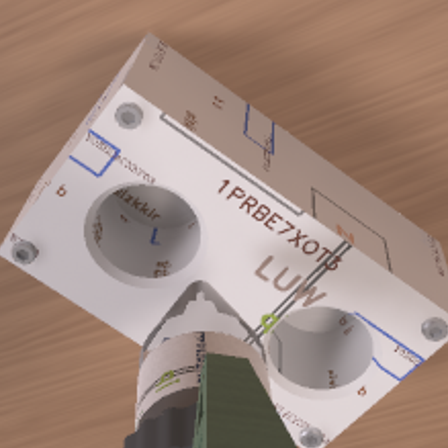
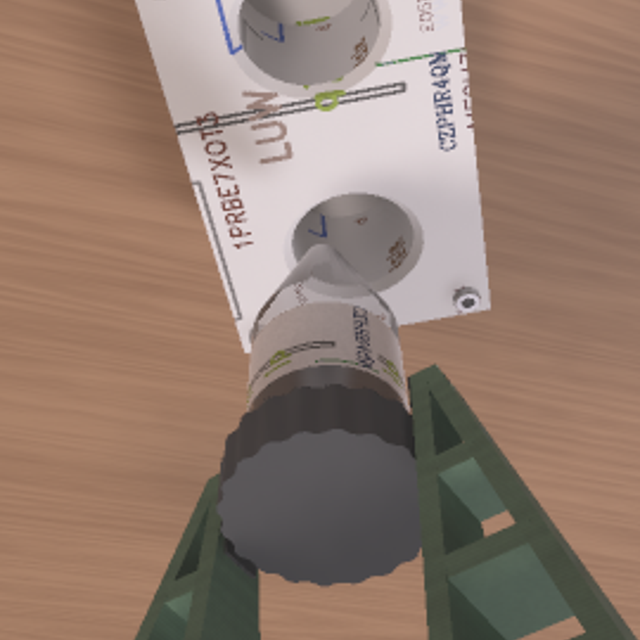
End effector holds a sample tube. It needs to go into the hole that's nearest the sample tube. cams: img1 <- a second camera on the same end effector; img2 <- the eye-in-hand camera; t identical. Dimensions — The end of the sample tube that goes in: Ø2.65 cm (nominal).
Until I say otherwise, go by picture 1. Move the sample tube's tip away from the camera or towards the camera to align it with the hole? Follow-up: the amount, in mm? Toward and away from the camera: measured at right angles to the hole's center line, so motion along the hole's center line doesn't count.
towards, 0.5 mm
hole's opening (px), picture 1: (145, 236)
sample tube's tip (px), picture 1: (199, 292)
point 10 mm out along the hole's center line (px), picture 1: (139, 258)
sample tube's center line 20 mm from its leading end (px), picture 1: (202, 349)
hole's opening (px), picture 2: (353, 247)
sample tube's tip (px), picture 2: (322, 256)
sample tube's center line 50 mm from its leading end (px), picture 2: (328, 451)
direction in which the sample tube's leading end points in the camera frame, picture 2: [-0.01, -0.46, 0.89]
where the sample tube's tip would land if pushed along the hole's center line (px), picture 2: (316, 202)
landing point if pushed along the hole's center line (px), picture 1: (206, 252)
